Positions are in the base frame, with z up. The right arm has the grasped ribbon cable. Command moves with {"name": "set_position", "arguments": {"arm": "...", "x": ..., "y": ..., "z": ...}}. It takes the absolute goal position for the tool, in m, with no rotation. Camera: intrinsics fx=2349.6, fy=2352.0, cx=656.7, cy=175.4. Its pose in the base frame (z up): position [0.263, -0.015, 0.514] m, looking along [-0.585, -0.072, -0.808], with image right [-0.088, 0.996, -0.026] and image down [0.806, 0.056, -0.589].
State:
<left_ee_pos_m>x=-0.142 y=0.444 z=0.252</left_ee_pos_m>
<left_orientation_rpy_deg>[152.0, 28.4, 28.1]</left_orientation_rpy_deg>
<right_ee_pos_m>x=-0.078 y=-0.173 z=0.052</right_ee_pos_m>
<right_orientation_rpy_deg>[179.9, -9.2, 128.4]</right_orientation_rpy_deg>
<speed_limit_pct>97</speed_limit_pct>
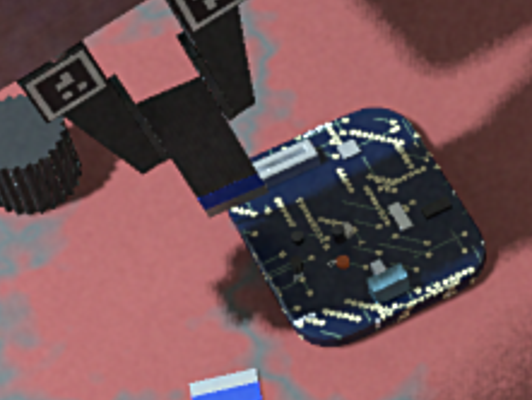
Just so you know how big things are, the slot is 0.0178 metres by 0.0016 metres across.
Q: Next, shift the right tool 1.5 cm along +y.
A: {"name": "set_position", "arguments": {"arm": "right", "x": -0.078, "y": -0.158, "z": 0.052}}

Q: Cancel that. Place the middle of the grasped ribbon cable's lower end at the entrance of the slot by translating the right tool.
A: {"name": "set_position", "arguments": {"arm": "right", "x": -0.094, "y": -0.167, "z": 0.050}}
